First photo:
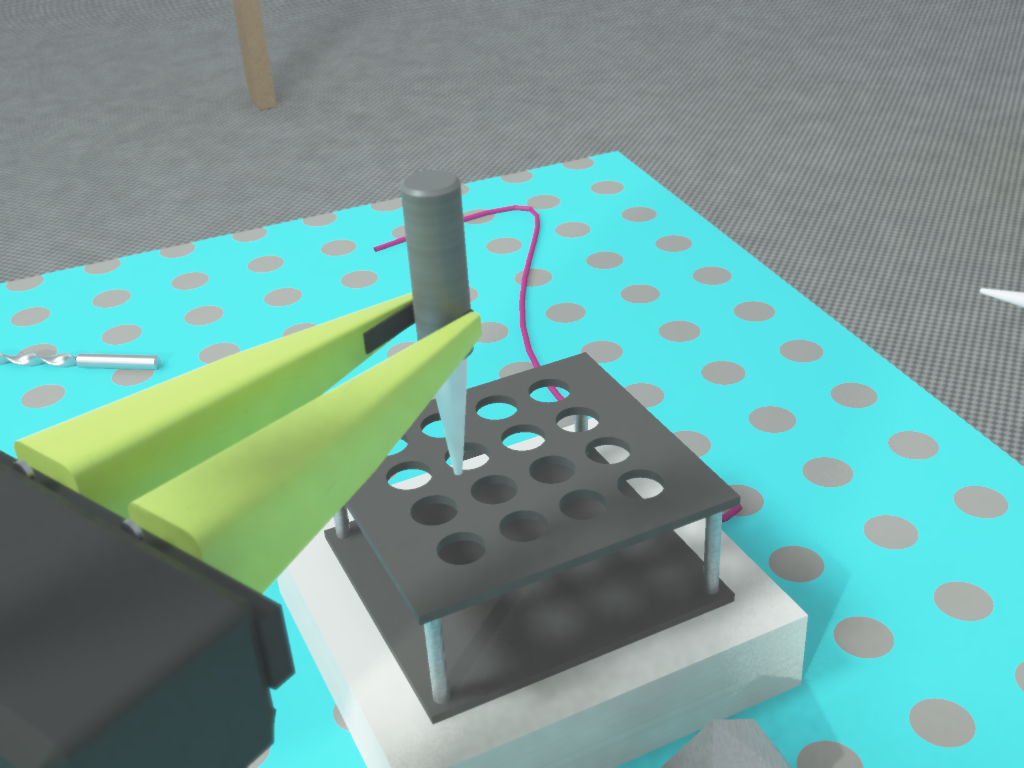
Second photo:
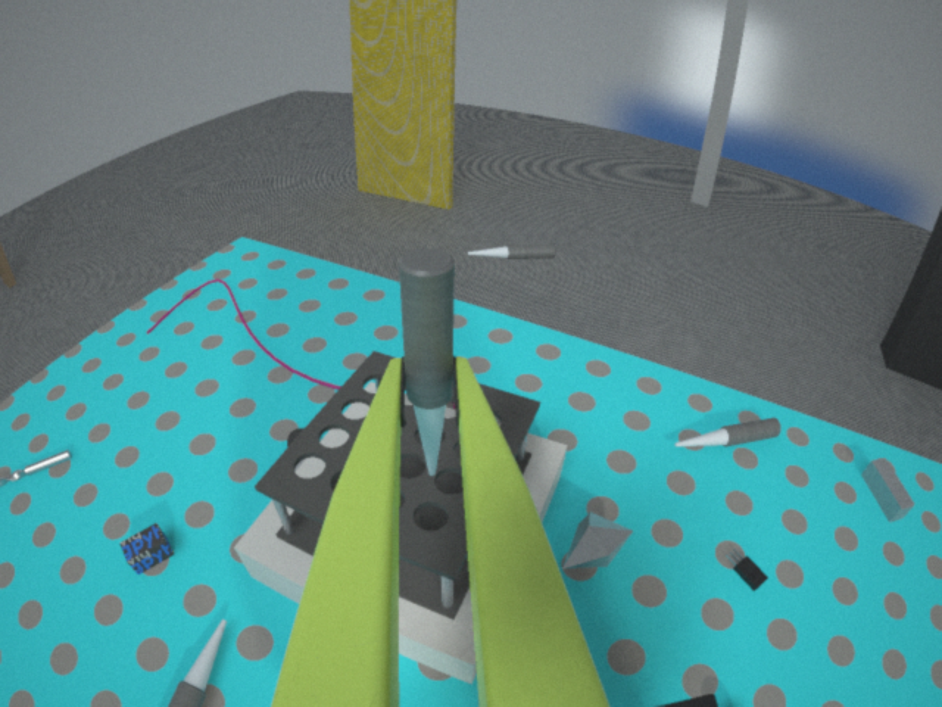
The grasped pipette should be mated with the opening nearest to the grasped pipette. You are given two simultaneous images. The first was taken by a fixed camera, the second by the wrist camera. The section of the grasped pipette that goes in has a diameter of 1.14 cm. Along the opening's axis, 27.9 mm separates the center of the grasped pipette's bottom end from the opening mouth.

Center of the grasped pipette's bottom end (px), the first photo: (458, 472)
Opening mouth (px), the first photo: (461, 548)
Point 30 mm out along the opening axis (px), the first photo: (453, 465)
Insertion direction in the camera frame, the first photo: [0.05, 0.84, 0.55]
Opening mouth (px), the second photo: (430, 516)
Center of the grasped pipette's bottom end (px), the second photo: (432, 473)
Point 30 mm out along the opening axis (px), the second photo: (428, 470)
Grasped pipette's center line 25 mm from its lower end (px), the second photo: (430, 426)
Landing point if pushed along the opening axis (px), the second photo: (433, 515)
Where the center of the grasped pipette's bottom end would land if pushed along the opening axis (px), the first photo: (465, 548)
